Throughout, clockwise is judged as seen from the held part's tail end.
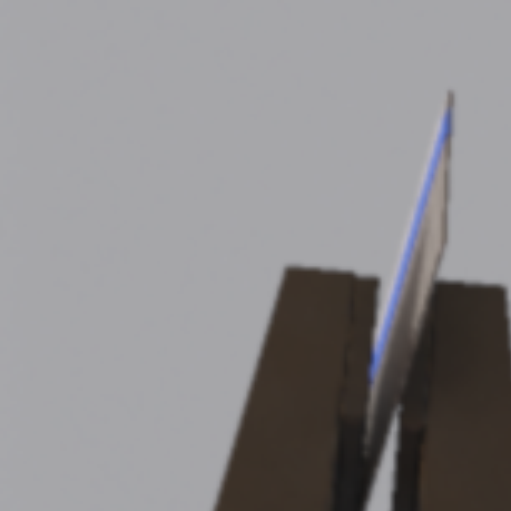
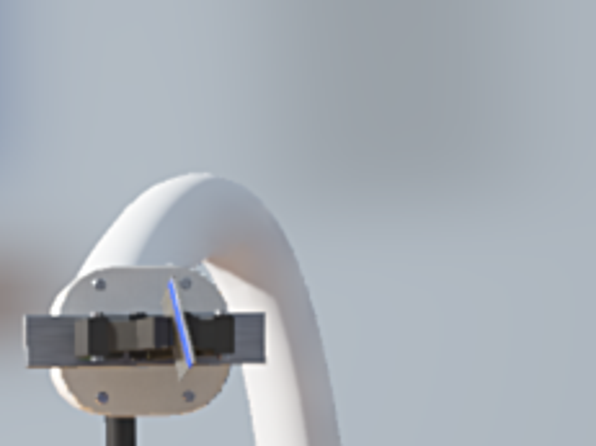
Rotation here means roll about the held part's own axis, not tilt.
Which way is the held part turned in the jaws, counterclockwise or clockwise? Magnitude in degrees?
clockwise, 10.1 degrees
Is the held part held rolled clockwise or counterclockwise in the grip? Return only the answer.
clockwise
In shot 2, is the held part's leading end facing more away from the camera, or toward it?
toward
